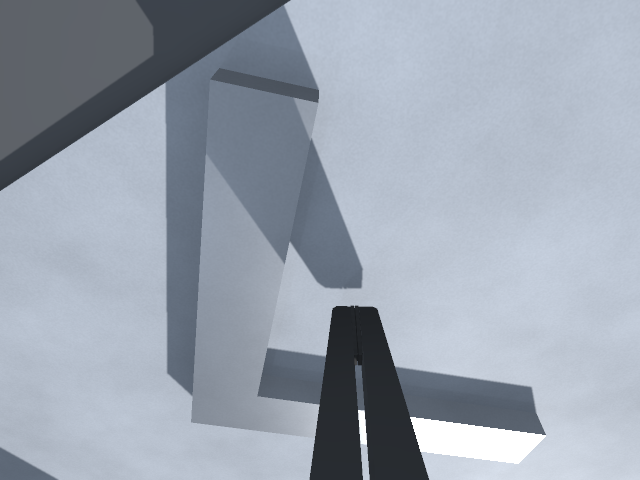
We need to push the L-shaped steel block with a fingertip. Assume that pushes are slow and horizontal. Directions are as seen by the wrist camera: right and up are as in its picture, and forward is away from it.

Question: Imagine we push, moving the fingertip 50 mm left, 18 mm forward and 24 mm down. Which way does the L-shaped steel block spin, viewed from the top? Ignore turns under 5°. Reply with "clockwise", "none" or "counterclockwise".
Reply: counterclockwise

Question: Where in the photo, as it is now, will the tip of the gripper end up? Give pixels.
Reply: [220, 365]

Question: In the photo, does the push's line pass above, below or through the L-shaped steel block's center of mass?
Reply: Above it

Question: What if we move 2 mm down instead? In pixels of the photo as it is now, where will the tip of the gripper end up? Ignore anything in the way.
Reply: [354, 317]

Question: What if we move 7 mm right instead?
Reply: [374, 310]
